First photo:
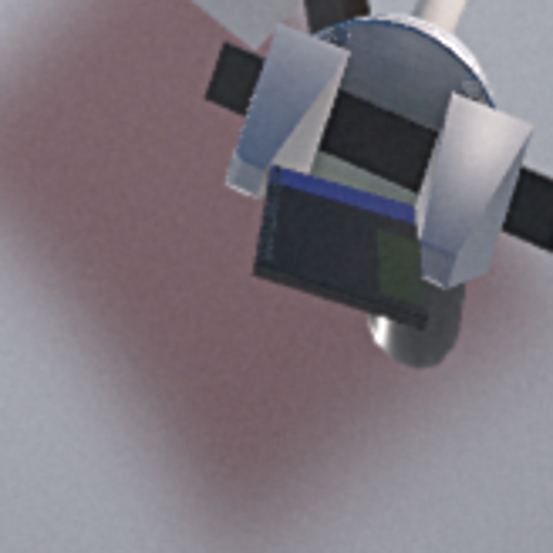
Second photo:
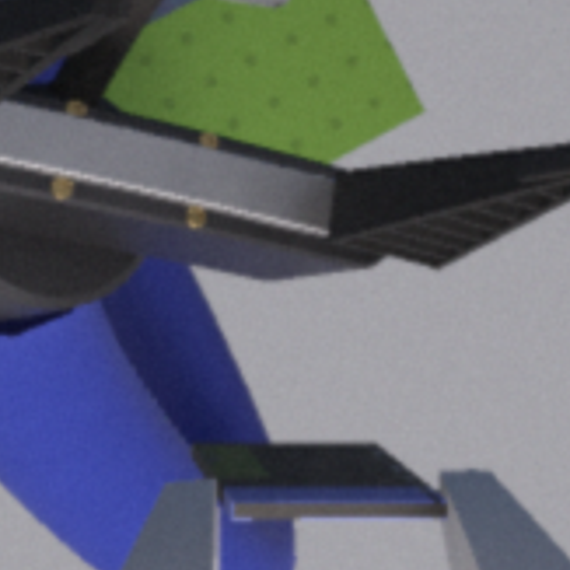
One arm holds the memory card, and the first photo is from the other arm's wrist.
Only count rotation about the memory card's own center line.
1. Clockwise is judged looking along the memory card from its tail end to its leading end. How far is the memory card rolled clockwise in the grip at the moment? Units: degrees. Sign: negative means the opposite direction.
5
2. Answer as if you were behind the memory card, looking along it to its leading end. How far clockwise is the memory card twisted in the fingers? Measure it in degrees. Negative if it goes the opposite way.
5
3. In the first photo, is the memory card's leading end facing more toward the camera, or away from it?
Toward
